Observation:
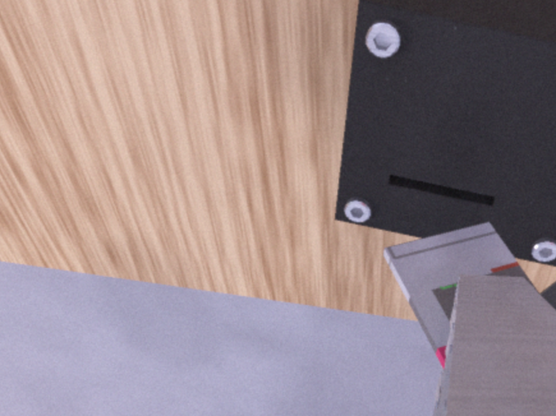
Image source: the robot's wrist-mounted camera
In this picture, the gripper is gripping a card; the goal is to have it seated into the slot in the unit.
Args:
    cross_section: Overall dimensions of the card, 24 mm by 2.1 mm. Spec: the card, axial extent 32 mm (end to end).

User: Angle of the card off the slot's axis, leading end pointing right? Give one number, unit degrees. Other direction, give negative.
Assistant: -30.0
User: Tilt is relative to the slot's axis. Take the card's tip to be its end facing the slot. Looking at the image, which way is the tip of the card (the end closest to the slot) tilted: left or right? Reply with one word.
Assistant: left
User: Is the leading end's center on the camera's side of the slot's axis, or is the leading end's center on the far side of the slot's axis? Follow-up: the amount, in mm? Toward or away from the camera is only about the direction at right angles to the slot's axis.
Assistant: 0 mm
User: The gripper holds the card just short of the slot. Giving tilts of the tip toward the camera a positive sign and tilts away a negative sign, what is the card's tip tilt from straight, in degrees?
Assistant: +7.0°
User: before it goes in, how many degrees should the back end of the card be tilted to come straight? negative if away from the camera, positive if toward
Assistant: +7.0°
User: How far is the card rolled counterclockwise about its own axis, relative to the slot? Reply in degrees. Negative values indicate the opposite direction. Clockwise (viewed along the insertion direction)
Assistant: 5.4
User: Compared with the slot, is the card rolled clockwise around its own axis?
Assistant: No
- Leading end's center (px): (436, 237)
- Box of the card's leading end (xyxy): [383, 221, 488, 254]
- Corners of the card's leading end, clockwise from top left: (383, 247), (488, 221), (486, 228), (383, 254)
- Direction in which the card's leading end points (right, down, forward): [-0.37, -0.76, 0.54]
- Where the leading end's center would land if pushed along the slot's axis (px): (442, 191)
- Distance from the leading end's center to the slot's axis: 0 mm
